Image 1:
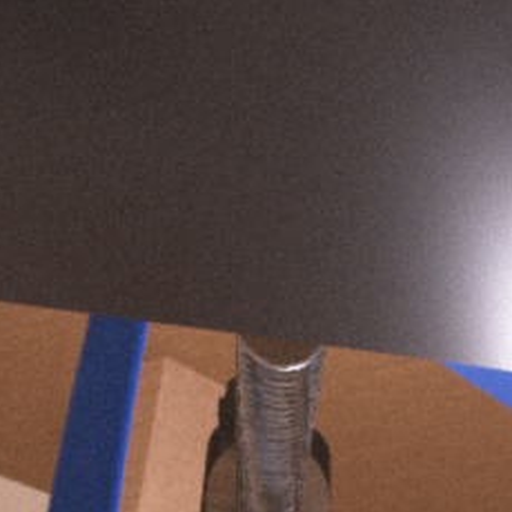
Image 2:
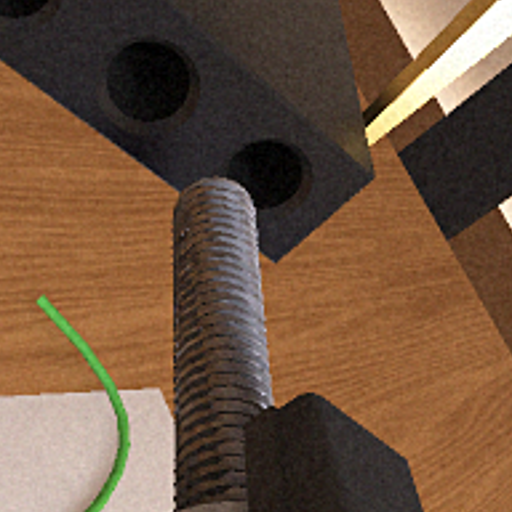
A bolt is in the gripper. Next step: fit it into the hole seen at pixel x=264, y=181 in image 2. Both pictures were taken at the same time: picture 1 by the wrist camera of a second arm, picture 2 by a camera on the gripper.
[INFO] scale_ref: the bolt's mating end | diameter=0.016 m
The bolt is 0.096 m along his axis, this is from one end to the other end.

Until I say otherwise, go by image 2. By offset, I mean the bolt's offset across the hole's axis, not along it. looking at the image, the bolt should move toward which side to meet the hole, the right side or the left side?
the right side

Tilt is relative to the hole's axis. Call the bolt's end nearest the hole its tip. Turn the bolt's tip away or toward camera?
toward

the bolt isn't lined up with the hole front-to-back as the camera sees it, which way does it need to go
back, away from the camera
